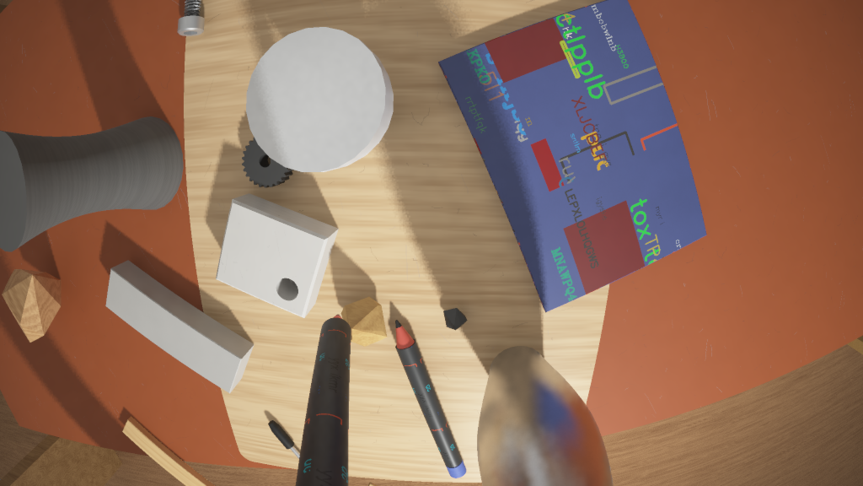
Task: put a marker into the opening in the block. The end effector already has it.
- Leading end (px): (338, 315)
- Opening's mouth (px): (287, 289)
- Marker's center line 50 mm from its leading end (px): (332, 366)
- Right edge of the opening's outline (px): (298, 289)
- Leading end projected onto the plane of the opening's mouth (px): (352, 290)

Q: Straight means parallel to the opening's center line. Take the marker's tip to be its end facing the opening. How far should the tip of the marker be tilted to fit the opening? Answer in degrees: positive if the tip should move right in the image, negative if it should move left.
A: +11°
